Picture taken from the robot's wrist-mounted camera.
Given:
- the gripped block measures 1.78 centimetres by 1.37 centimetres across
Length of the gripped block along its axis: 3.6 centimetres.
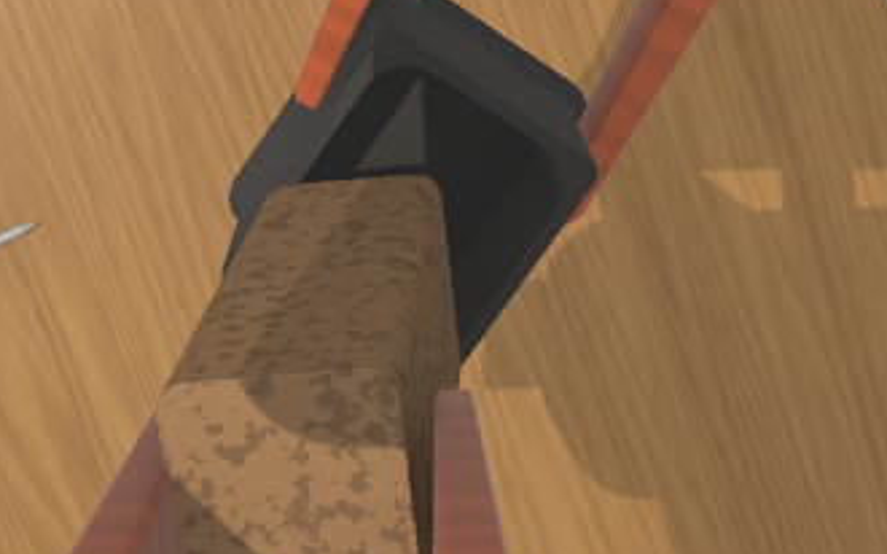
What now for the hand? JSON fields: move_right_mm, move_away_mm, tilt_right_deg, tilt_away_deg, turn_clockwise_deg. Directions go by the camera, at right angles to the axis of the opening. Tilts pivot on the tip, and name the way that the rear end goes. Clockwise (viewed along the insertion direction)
{"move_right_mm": 3.4, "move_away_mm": -4.5, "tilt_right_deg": 5, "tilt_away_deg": -2, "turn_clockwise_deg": 41}
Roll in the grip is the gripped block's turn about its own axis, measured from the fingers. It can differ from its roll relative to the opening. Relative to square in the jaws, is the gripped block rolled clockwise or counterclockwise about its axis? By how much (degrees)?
Counterclockwise, 5°
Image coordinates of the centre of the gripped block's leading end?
(363, 288)
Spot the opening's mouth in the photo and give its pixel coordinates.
(409, 223)
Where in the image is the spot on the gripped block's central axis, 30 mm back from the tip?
(308, 471)
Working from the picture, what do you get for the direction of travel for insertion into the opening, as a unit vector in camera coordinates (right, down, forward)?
[-0.07, -0.24, 0.97]
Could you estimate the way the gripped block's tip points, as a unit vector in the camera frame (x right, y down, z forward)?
[0.02, -0.28, 0.96]
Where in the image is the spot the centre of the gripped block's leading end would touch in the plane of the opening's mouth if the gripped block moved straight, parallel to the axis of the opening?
(364, 277)
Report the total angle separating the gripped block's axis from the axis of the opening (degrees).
6°
